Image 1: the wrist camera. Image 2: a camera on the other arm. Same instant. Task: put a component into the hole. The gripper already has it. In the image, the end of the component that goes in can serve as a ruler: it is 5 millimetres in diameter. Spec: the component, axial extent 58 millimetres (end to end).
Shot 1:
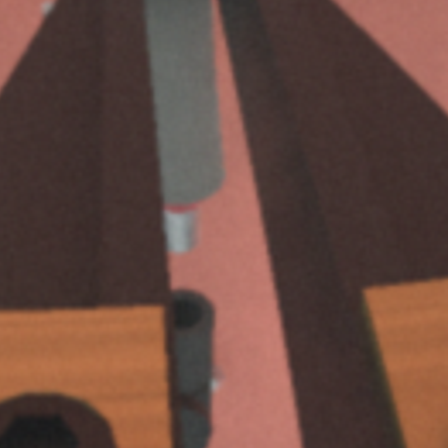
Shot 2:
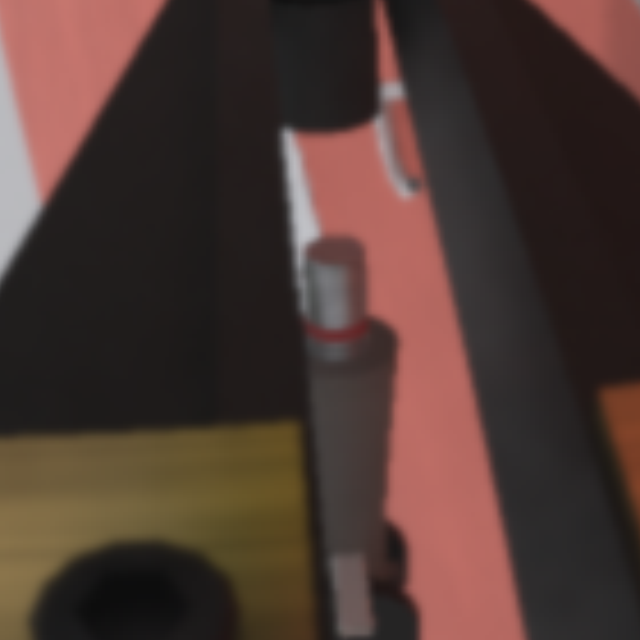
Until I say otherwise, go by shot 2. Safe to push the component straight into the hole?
Yes. It's lined up and straight, so slide it straight in.

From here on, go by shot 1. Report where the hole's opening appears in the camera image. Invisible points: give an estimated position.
(179, 312)

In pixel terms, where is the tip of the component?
(179, 238)

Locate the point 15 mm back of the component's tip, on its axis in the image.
(177, 127)

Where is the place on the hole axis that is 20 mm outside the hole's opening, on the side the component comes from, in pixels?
(178, 179)

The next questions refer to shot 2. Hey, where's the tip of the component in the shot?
(333, 249)

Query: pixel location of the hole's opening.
(326, 111)

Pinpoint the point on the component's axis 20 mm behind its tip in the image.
(342, 453)

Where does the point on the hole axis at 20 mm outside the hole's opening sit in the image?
(337, 338)

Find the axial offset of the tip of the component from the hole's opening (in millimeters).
12

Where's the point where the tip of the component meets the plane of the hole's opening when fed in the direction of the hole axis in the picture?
(326, 111)

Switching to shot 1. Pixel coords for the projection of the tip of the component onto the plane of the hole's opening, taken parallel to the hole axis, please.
(179, 312)
